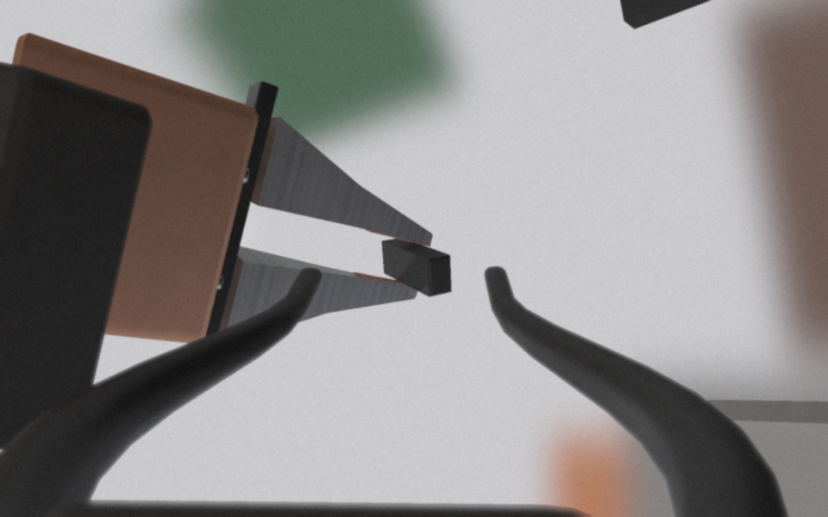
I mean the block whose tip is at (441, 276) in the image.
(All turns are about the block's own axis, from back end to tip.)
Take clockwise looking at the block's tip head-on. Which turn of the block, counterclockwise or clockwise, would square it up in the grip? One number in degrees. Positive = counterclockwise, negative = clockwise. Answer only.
-21
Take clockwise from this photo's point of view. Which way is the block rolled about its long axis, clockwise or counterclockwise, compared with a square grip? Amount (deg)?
21° counterclockwise
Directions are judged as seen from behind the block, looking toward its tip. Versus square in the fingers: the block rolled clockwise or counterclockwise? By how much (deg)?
21° clockwise
